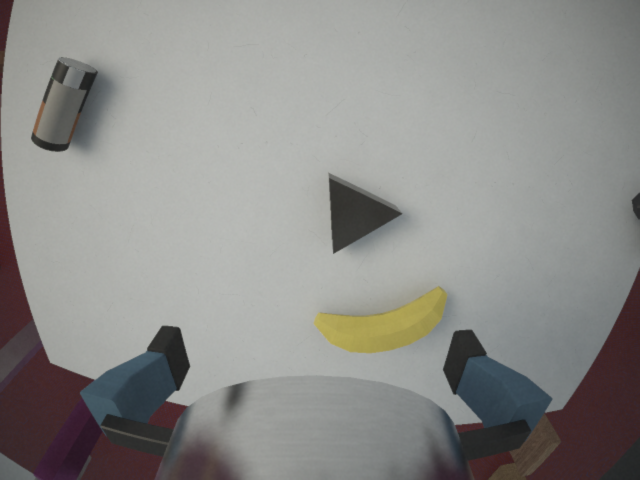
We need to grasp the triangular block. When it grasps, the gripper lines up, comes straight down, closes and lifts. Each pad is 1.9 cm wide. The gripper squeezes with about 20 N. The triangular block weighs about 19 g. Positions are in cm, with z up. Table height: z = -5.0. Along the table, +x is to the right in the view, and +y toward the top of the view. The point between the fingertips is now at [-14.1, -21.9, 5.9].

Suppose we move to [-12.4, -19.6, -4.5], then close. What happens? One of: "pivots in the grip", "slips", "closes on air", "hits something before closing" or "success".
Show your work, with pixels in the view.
Open fingertips: [262, 216] and [423, 219]
Their height above the table: 0.5 cm
Way in: clear.
The fingers overlap it by 1.5 cm from their tips.
Width at the pads: 4.3 cm
Once gripped, the pads press on it head-on.
Weight: about 19 g
Center of mass: [353, 211], 0.7 cm horizontally from the middle of where it's gripped
The pads can hold that.
Answer: success

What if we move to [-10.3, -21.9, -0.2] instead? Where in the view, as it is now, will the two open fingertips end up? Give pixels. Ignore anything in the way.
[290, 278] and [471, 278]

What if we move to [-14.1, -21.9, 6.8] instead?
[178, 361] and [454, 365]
